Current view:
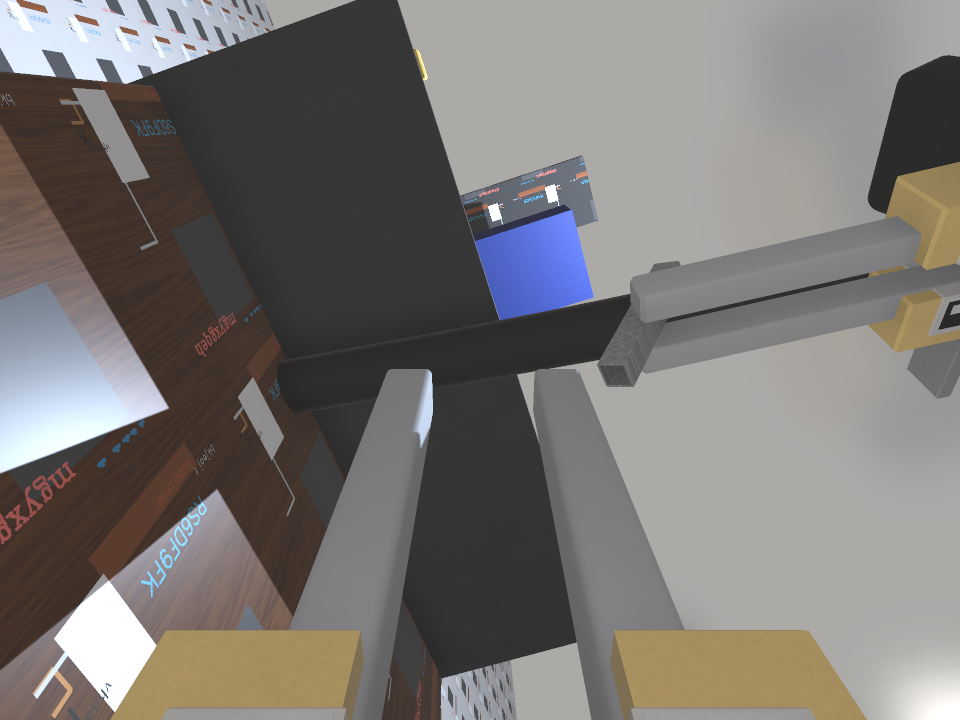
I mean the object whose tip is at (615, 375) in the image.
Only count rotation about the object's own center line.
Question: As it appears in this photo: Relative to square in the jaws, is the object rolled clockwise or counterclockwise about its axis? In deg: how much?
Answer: 17° counterclockwise

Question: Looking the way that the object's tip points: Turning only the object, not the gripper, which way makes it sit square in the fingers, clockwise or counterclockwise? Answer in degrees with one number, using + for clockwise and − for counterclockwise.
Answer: -17

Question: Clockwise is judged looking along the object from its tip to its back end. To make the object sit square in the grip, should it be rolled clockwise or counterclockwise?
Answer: clockwise
